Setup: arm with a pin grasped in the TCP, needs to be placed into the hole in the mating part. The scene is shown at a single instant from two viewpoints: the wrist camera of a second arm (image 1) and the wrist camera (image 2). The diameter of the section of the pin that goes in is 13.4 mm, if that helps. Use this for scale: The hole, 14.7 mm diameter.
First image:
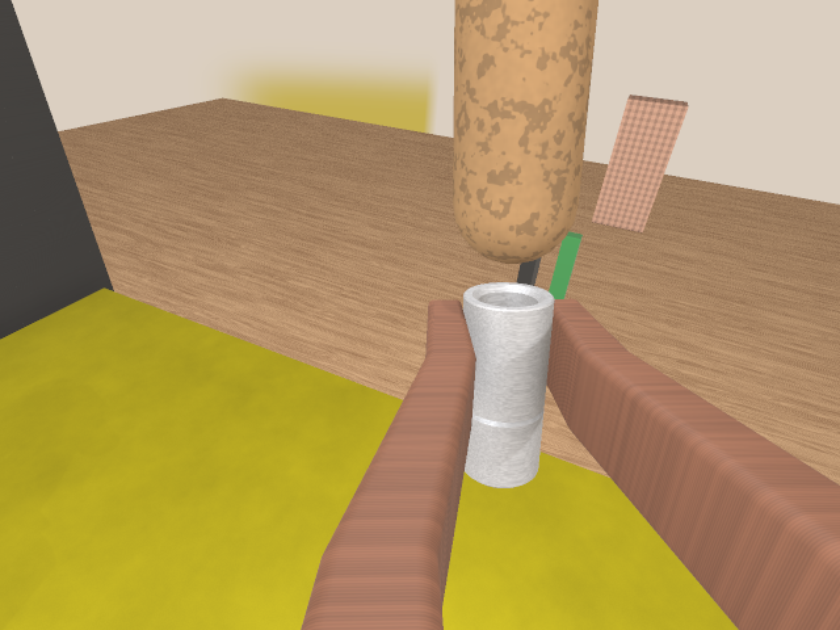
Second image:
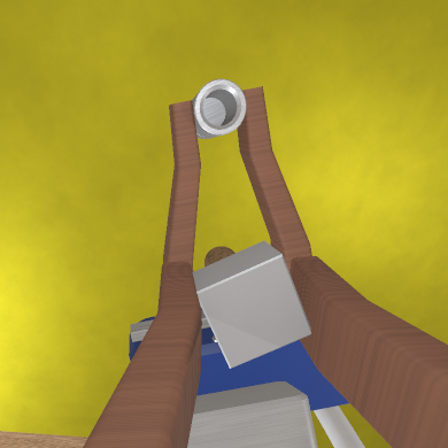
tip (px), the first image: (511, 261)
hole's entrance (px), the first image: (508, 294)
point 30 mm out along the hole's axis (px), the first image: (515, 169)
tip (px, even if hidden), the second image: (218, 259)
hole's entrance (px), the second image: (220, 107)
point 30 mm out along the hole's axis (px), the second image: (234, 98)
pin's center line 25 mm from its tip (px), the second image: (229, 276)
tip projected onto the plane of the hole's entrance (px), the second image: (210, 246)
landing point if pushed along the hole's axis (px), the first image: (500, 436)

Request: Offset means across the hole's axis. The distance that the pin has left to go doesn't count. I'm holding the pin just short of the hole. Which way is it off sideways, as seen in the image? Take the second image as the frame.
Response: Left.

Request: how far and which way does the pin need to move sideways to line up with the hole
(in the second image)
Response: 2.5 mm right

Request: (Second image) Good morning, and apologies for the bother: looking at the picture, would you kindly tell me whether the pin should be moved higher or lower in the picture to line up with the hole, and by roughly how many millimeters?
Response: Higher, by 60.2 mm

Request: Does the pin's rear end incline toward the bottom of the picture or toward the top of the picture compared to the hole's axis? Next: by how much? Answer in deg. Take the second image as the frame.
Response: 0.6° up

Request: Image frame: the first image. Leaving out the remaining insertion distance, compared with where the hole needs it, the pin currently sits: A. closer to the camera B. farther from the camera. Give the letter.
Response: A

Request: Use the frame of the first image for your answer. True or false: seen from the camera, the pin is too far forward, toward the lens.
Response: True
